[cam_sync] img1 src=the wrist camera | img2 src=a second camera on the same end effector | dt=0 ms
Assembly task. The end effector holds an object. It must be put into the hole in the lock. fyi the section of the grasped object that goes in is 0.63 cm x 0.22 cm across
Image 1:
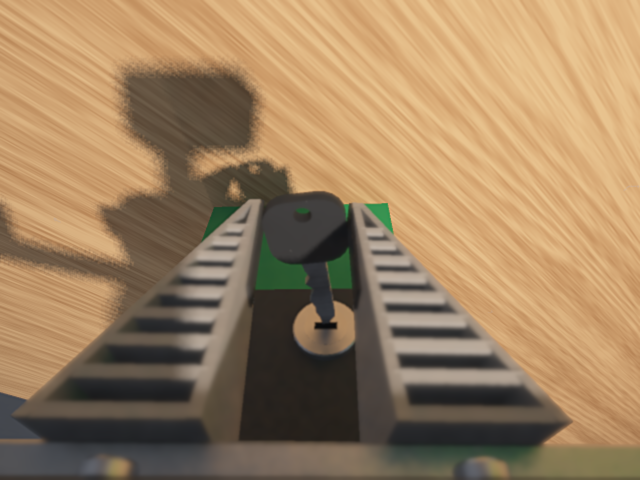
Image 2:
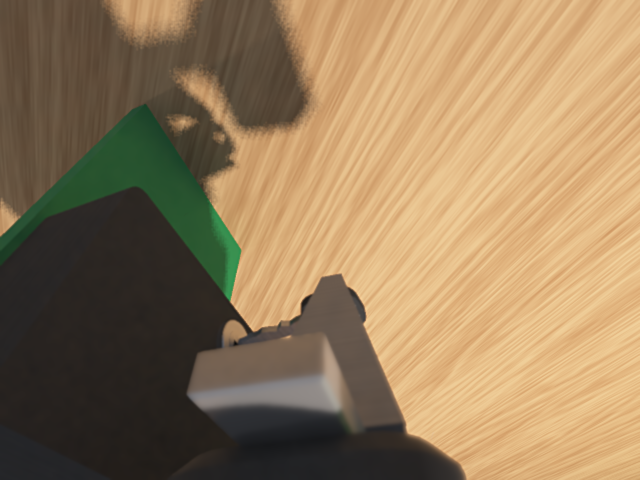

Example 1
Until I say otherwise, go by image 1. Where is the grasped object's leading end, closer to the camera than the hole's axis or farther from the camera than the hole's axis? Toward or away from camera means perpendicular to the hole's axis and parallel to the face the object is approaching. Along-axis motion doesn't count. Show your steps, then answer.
Image 1: tip at (325, 320), hole at (325, 325)
Image 2: tip at (239, 343), hole at (238, 348)
Let g be the gap along the axis, d the offset away from image 1's camera, and s the offset to the right in image 1
s ≈ -0.1 mm
In image 1 it looks 1.6 mm out along the axis: 0.56 g + 0.83 d = 1.6
In image 2 it looks 0.7 mm out along the axis: 0.89 g + 0.27 d + 0.37 s = 0.7
Solving: g = 0.3 mm, d = 1.7 mm
Final answer: Farther
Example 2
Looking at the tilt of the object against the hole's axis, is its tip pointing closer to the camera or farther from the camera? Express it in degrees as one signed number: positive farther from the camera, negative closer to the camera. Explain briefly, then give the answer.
If it were straight, the object would be seen about 35° from end-on
It's seen about 36° from end-on
Its tail end leans 36 - 35 = 1° farther from the camera, so its tip points closer to the camera
Final answer: -1
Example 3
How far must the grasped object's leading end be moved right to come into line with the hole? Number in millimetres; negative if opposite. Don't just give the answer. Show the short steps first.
Tip at (325, 320), hole at (325, 325)
Gap along the axis ≈ 0.3 mm
Pushed straight in, it lands at (325, 320)
Its miss has a component of 0.2 px left
Scale that way ≈ 3.48 px/mm
Offset = 0.2 / 3.48 = 0.1 mm
Final answer: 0.1
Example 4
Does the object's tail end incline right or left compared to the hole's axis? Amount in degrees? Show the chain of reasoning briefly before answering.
Tip at (325, 320)
30 mm back along its center line: (309, 244)
If it were straight, that would be at (321, 245)
The difference has a component of 11.8 px left
At about 4.27 px/mm, that's 11.8 / 4.27 = 2.8 mm
Its tail end leans asin(2.8 / 30) = 5° that way, so its tip points right
Final answer: Left, 5°
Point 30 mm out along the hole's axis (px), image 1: (321, 251)
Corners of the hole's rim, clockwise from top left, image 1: (314, 322), (337, 321), (337, 329), (314, 329)
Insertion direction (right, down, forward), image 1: [0.04, 0.73, 0.68]
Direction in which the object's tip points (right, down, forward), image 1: [0.13, 0.74, 0.66]
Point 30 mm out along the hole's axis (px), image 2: (323, 327)
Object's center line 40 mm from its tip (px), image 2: (350, 306)
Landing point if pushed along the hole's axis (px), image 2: (238, 343)
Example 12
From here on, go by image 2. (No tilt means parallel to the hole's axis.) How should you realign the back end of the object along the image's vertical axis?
Tilt it down
